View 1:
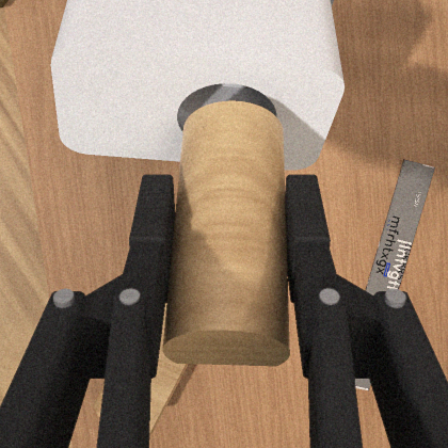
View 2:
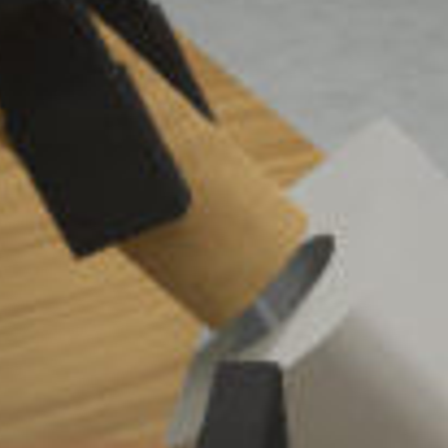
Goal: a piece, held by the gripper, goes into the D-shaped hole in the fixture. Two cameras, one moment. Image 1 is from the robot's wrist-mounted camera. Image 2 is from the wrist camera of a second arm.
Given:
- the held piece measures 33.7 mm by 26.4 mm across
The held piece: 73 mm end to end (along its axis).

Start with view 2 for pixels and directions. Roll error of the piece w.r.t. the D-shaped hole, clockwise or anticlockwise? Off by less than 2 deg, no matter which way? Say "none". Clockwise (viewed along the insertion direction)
Anticlockwise

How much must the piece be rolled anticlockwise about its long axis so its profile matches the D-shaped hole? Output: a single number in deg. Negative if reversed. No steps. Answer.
-7

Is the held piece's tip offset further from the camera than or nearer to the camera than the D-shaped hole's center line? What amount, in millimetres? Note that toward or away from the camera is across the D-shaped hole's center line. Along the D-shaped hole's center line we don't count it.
2.2 mm nearer

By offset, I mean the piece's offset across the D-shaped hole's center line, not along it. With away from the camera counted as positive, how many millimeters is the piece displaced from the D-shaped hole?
-2.2 mm

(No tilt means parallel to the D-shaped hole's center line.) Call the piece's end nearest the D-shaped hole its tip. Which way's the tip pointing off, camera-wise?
Toward the camera.

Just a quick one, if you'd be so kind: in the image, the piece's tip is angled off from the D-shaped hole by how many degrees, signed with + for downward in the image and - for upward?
-2°

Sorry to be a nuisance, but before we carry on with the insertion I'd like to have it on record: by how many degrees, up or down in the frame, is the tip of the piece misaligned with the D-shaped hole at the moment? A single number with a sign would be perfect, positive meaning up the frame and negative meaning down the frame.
+2°

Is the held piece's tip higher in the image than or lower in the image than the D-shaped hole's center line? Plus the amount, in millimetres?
0.3 mm lower

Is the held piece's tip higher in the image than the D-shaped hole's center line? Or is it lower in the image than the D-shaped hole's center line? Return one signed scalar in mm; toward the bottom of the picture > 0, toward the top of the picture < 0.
+0.3
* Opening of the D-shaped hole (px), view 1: (227, 118)
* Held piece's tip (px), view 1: (233, 133)
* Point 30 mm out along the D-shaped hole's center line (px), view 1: (226, 190)
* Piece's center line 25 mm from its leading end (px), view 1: (231, 197)
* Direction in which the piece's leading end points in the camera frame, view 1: [0.03, -0.79, 0.61]
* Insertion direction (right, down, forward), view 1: [0.00, -0.76, 0.65]
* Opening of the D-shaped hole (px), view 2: (275, 294)
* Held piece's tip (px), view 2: (252, 274)
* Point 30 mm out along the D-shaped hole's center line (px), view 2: (173, 196)
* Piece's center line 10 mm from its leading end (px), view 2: (217, 242)
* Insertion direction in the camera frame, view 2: [0.65, 0.66, 0.37]
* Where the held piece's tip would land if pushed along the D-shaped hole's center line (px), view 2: (276, 297)
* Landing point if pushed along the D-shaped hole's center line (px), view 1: (233, 117)
